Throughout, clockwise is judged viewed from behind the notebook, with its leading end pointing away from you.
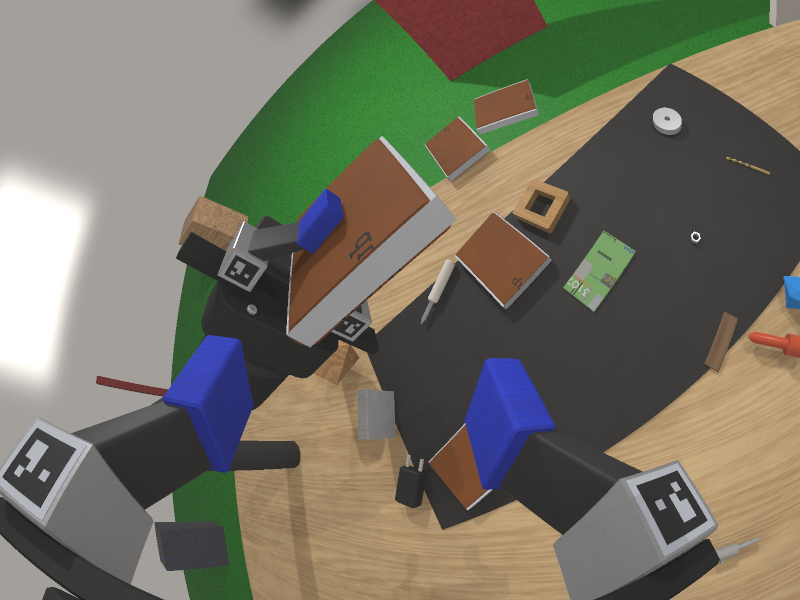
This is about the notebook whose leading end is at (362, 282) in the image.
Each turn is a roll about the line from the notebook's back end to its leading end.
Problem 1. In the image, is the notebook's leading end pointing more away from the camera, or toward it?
toward

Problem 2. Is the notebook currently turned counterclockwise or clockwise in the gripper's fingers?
counterclockwise
